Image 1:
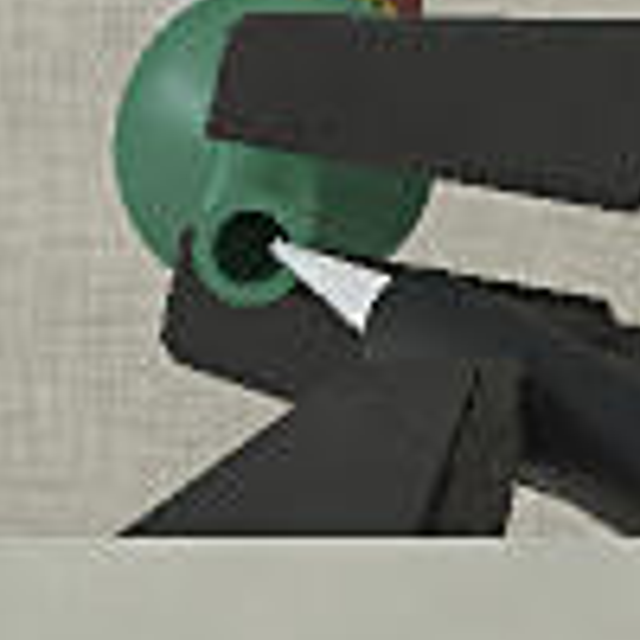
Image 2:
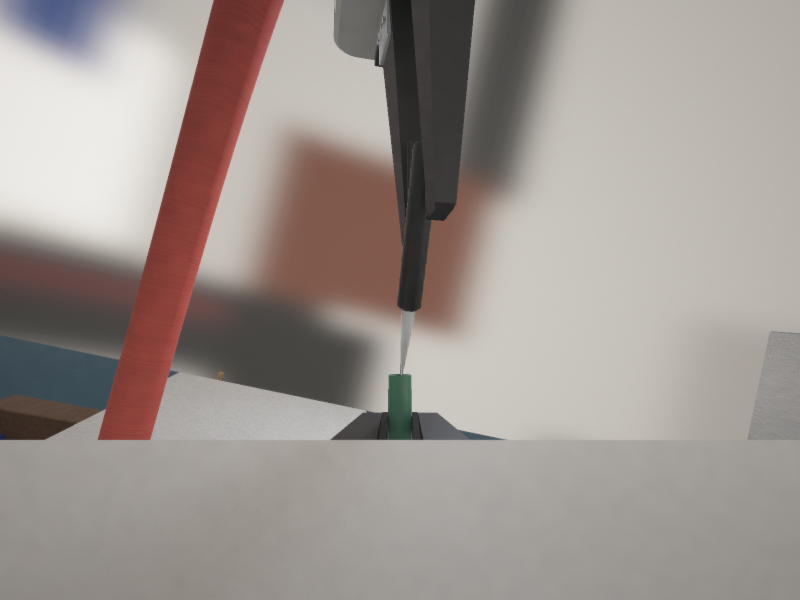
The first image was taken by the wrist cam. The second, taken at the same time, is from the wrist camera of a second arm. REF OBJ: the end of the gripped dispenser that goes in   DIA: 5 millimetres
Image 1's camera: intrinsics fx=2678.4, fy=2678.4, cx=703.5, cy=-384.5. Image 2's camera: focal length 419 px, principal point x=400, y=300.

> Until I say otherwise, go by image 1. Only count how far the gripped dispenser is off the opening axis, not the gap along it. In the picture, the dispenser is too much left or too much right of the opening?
Too much right
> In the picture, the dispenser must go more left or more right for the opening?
More left
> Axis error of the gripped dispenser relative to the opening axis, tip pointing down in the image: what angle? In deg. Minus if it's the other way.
1
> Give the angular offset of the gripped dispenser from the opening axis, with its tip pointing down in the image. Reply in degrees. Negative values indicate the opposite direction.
1
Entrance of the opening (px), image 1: x=250, y=248
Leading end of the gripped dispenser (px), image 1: x=278, y=247
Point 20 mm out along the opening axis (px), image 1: x=230, y=323
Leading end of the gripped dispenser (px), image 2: x=401, y=374
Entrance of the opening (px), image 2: x=400, y=374
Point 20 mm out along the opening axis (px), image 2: x=400, y=319
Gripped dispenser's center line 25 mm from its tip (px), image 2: x=408, y=308
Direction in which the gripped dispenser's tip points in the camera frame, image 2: [-0.10, 0.94, 0.32]
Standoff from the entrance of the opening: 0 mm
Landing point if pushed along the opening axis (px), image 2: x=401, y=375
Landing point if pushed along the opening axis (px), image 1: x=278, y=246
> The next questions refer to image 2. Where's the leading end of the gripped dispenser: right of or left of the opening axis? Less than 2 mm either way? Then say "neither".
neither
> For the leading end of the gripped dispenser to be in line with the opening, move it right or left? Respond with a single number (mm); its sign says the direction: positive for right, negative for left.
-1
